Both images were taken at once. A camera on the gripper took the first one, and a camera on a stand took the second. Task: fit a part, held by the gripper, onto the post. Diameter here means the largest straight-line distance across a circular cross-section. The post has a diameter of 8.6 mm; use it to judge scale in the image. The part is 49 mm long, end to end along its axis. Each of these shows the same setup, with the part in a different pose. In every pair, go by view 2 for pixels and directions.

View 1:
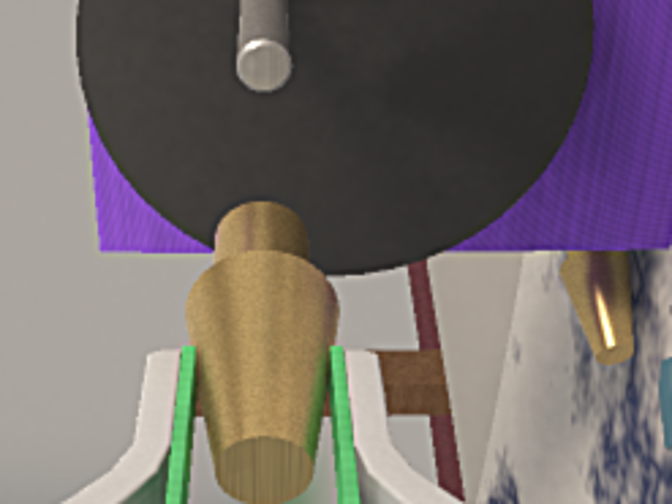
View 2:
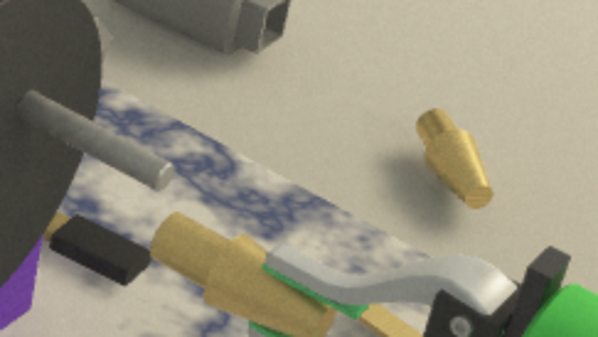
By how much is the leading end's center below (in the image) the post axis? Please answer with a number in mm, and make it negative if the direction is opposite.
13.4
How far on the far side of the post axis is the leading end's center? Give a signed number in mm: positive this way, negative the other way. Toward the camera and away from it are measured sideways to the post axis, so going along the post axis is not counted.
-17.8
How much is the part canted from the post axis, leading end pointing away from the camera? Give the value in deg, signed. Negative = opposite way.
0
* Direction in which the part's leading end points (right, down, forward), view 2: [-0.78, -0.44, 0.44]

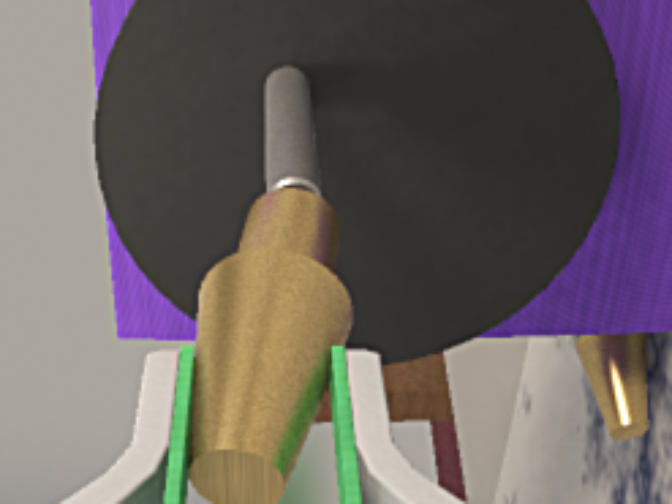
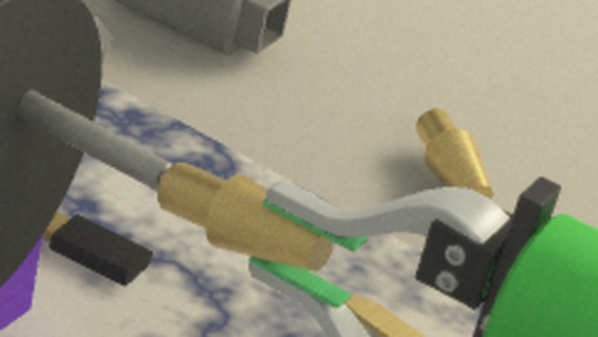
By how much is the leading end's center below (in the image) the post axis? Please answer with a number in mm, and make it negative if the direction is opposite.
0.9
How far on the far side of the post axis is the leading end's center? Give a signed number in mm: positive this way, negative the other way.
-1.5
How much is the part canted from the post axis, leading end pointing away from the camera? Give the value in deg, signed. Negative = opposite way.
10
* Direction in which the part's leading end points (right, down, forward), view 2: [-0.74, -0.34, 0.58]
